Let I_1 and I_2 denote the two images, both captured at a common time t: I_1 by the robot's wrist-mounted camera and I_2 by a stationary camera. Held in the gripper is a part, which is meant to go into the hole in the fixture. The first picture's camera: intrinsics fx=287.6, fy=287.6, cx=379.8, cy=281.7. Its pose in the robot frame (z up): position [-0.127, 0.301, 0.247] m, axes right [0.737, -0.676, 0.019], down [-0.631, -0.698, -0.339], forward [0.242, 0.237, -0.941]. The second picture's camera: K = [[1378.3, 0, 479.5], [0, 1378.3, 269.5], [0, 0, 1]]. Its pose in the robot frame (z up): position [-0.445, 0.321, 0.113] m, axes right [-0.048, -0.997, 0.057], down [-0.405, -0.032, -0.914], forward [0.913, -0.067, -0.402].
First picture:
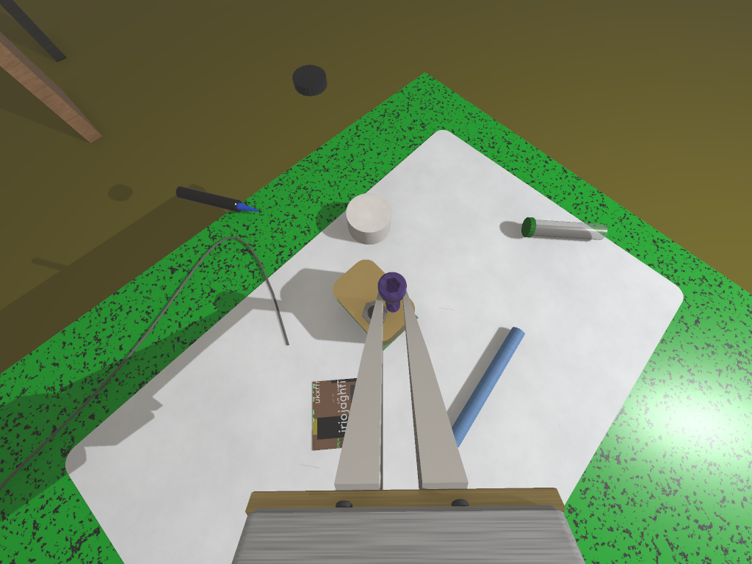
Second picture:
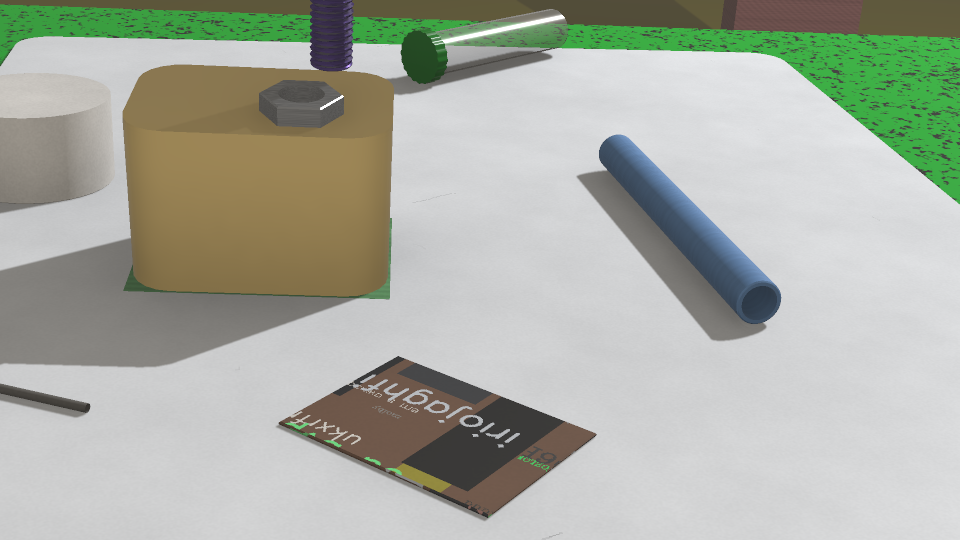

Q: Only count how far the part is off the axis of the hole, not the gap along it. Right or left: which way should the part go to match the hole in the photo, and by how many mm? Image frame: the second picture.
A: Left, 8.0 mm
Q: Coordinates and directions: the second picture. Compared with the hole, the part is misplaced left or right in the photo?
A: Right
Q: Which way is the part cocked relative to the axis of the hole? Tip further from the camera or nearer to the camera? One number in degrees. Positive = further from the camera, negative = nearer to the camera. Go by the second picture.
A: 0
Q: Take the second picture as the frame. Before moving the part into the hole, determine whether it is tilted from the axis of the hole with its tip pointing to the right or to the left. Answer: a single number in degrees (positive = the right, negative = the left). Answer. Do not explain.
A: 0
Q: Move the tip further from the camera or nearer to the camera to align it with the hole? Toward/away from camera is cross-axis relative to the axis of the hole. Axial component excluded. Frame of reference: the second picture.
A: Nearer
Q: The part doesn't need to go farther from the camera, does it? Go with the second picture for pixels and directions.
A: No, it doesn't.
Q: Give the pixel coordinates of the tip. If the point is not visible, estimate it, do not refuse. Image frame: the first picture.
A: [393, 305]
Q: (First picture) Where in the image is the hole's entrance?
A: [374, 312]
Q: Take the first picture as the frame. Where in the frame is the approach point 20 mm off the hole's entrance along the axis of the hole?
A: [372, 308]
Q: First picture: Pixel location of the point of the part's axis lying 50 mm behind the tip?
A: [392, 291]
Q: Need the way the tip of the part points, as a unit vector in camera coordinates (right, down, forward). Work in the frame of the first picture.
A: [0.05, 0.28, 0.96]
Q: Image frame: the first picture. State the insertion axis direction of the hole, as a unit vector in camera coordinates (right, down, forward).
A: [0.05, 0.28, 0.96]
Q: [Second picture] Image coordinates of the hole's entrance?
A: [301, 93]
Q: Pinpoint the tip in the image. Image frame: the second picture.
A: [331, 64]
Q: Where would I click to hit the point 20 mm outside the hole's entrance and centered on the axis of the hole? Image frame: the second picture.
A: [301, 21]
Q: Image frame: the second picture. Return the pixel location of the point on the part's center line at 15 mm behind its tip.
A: [331, 12]
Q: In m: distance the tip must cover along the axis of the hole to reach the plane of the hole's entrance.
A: 0.0028 m
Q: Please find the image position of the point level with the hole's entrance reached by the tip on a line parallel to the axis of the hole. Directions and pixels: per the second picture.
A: [331, 74]
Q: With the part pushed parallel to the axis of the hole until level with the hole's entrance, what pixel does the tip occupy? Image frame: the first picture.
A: [393, 306]
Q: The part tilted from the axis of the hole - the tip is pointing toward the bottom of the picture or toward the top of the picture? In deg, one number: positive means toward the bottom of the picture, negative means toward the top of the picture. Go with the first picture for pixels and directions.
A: 0
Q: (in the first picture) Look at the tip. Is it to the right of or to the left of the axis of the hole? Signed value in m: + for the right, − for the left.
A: 0.0160
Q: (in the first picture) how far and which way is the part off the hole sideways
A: 16.0 mm right
